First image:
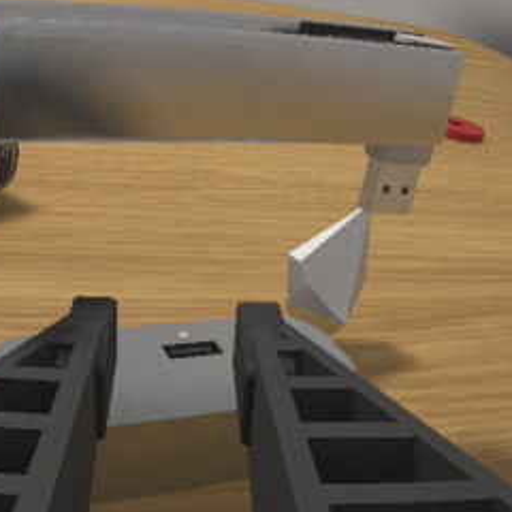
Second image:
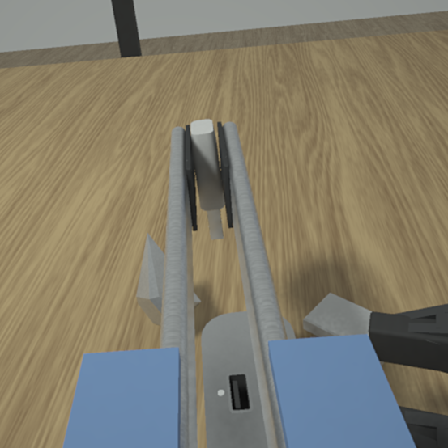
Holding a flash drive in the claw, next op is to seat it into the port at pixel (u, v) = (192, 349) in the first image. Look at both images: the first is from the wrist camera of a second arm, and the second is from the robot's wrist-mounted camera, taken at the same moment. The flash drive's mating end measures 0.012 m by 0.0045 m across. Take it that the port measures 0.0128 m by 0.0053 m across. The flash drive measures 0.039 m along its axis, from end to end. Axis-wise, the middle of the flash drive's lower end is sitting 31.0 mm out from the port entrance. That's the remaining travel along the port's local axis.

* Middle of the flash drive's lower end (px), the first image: (383, 210)
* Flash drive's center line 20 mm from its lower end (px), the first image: (405, 124)
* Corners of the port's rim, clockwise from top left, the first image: (160, 345), (214, 340), (224, 353), (169, 359)
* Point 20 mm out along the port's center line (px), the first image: (208, 266)
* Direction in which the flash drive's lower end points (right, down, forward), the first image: [-0.17, 0.91, 0.37]
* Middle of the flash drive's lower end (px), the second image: (216, 230)
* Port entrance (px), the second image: (239, 391)
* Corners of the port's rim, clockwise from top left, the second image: (228, 375), (245, 373), (250, 409), (232, 410)
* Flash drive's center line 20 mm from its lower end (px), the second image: (209, 179)
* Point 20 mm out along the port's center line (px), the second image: (234, 342)
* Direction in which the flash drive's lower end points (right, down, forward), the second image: [0.15, 0.90, 0.41]
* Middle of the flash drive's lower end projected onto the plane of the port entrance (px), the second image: (223, 299)
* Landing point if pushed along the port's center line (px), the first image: (349, 328)

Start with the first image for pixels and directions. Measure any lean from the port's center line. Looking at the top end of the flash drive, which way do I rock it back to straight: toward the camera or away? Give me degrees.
Toward the camera, 2°

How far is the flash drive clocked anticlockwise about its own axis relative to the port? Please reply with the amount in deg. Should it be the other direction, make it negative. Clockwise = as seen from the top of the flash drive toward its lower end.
-1

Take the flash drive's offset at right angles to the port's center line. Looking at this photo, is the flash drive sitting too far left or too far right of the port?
It's sitting too far right.

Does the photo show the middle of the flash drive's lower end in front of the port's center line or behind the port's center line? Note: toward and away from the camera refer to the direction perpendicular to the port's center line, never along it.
Behind

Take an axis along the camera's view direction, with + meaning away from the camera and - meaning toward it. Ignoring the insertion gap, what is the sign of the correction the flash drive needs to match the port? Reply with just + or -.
-
